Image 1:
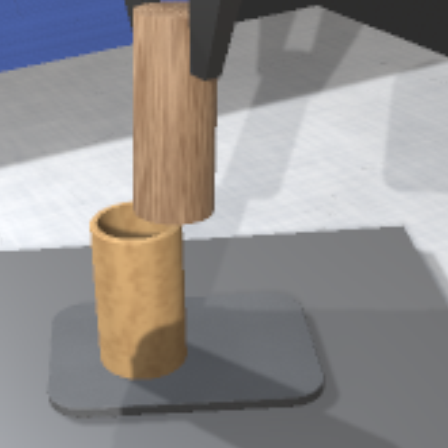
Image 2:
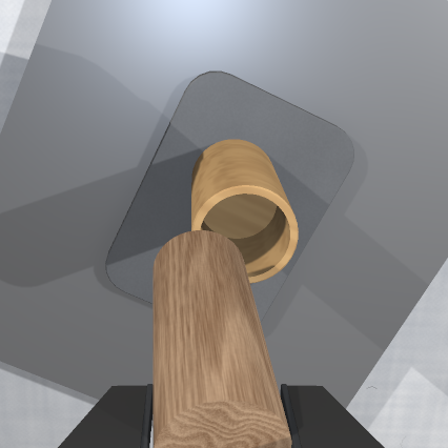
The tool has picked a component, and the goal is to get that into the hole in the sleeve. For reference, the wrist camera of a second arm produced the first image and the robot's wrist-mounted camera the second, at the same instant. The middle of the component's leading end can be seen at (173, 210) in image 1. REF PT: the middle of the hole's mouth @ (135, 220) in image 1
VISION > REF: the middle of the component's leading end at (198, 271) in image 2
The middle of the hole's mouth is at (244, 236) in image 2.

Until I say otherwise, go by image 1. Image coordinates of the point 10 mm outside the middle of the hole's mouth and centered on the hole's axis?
(133, 191)
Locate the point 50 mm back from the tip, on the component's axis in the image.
(175, 40)
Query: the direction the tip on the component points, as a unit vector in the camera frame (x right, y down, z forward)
[0.03, 0.92, 0.40]
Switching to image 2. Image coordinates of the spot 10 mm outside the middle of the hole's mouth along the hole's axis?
(248, 252)
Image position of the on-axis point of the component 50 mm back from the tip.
(218, 416)
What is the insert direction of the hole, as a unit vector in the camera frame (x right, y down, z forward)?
[0.00, -0.33, 0.94]
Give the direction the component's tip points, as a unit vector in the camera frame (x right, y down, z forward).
[-0.06, -0.41, 0.91]
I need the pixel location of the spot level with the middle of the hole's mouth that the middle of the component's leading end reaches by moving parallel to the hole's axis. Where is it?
(198, 259)
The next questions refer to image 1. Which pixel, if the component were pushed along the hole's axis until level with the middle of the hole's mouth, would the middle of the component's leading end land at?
(174, 230)
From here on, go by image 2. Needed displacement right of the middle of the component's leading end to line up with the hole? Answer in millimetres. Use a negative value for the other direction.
13
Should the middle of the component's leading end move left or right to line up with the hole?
Right
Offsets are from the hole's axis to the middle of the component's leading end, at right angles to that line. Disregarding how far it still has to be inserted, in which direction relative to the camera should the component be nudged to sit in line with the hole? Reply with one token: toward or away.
toward
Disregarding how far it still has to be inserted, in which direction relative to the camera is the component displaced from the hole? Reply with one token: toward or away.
away
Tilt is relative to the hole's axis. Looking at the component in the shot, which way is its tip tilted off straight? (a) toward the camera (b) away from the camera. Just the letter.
a
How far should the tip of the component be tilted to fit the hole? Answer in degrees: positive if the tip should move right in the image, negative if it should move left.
+3°
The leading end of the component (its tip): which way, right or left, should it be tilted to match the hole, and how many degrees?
Right, 3°
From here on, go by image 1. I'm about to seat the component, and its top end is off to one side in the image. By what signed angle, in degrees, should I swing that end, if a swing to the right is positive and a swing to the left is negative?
-3°
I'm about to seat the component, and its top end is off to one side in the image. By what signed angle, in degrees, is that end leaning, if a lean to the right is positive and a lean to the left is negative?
3°
